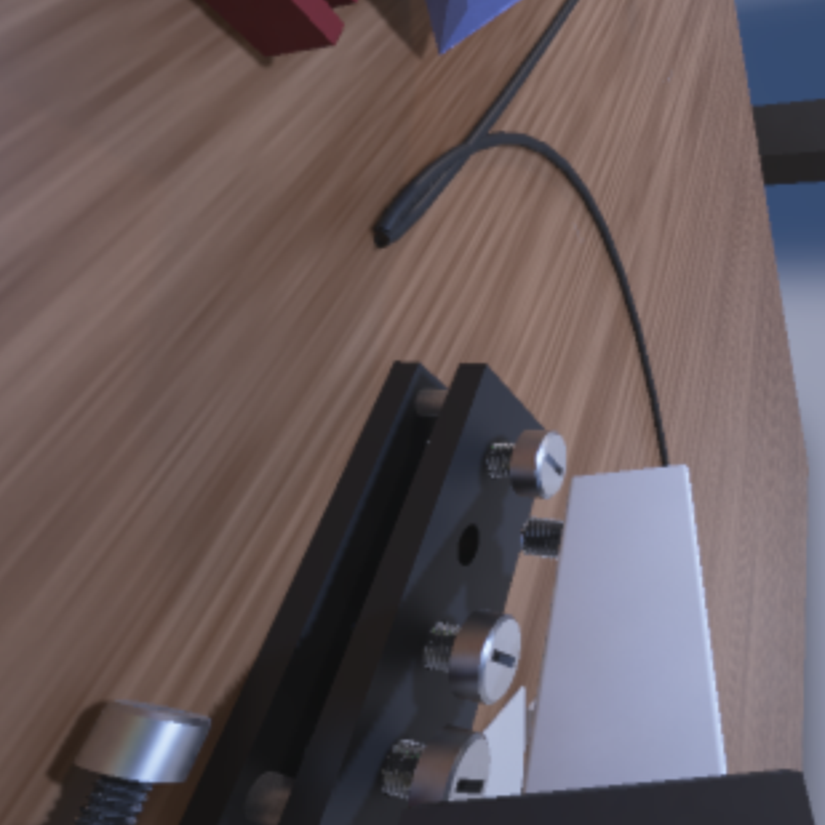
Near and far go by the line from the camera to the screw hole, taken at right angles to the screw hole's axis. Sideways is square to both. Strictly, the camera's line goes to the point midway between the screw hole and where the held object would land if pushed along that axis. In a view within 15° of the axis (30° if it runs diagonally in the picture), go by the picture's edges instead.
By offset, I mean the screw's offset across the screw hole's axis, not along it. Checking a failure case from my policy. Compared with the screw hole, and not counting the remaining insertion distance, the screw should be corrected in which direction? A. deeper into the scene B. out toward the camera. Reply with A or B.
B

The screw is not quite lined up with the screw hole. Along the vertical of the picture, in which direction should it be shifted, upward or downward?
Downward

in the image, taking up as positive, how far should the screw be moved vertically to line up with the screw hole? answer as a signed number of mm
-2.6 mm

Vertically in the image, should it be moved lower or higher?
Lower
